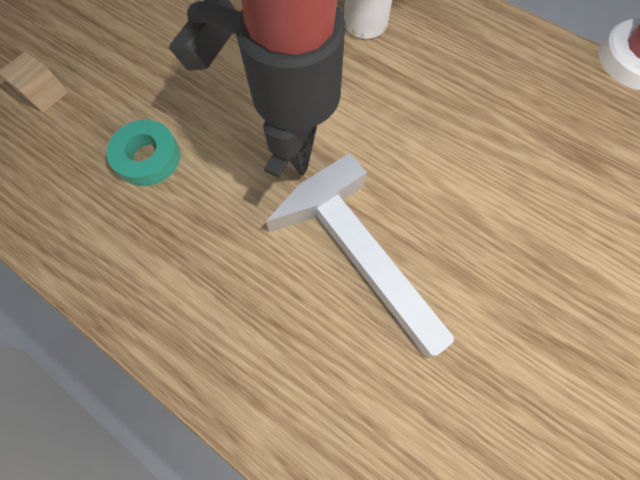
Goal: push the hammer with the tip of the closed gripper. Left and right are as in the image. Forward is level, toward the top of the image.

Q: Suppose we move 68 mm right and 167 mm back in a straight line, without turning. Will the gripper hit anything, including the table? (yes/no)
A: yes
